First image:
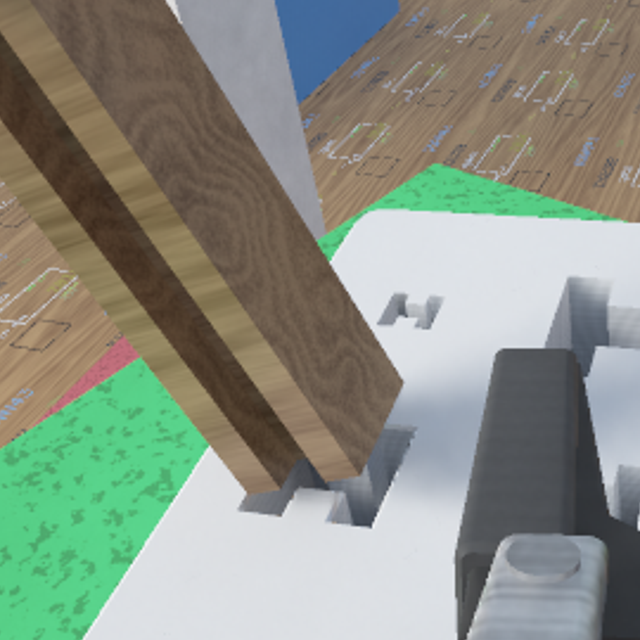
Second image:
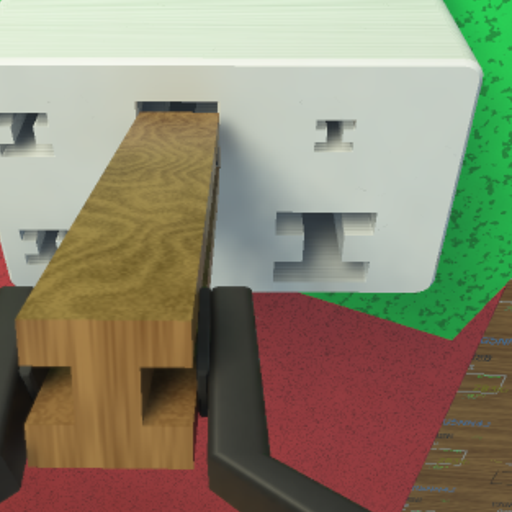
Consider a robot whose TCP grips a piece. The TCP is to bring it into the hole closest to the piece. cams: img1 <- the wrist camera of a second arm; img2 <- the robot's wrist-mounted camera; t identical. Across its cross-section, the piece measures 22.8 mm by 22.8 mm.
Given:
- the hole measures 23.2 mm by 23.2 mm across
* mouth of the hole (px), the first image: [330, 467]
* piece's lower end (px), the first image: [328, 437]
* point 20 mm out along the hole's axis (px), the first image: [307, 379]
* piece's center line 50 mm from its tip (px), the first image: [158, 195]
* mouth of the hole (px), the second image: [179, 135]
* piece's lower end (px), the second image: [180, 150]
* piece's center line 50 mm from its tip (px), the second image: [160, 215]
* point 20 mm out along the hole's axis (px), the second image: [174, 178]
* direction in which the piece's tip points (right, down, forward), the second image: [0.01, -0.27, 0.96]
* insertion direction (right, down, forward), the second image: [0.00, -0.58, 0.81]
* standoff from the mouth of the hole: 6.5 mm
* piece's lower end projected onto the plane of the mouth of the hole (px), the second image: [181, 137]
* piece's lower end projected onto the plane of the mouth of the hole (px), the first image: [335, 464]

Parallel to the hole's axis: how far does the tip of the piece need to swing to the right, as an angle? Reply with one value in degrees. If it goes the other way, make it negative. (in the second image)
-3

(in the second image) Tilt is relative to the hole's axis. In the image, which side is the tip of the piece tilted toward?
Right

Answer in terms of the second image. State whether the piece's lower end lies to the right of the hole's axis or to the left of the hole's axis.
right

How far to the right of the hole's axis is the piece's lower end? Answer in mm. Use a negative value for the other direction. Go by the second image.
0.8

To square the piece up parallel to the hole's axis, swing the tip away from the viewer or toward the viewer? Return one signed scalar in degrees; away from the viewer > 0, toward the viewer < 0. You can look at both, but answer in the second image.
-20

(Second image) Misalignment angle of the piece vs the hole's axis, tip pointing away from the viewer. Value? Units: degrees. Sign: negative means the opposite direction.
20

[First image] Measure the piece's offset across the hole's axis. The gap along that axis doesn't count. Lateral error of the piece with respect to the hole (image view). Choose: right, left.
Right

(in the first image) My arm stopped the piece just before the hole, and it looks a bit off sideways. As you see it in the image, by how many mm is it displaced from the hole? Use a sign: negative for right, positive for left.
-0.8 mm

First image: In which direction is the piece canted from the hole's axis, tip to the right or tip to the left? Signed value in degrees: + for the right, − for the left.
17

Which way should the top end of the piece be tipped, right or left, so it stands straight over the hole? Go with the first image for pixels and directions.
It should be tipped right.

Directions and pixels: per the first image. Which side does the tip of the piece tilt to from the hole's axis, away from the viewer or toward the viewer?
toward

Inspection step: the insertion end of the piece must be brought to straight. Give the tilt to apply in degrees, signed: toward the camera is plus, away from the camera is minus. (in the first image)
-10°
